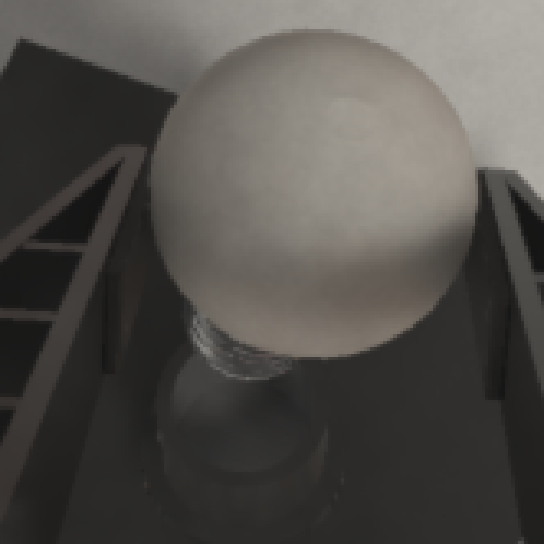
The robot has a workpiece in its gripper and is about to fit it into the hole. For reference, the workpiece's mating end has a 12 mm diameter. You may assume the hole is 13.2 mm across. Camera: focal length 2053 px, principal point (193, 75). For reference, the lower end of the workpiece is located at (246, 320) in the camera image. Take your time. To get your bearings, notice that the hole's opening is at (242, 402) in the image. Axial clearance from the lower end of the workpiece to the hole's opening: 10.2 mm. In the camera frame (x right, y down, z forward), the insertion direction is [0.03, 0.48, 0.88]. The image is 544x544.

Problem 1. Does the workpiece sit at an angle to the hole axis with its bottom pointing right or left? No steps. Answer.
left
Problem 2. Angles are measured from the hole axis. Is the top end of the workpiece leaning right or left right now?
Right
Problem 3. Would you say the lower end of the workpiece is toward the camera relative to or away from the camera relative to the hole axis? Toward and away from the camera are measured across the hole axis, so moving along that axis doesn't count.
away
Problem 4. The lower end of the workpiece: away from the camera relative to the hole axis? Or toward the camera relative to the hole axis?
away
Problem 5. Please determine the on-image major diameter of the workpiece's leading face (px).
130 px
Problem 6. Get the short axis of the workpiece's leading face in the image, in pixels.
118 px
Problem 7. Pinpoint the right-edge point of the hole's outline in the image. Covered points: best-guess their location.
(314, 402)
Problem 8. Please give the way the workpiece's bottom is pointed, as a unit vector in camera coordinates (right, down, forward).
[-0.17, 0.47, 0.87]
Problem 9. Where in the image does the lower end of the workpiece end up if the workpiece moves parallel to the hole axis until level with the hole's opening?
(247, 361)
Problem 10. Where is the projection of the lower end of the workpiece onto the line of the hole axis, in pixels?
(242, 363)
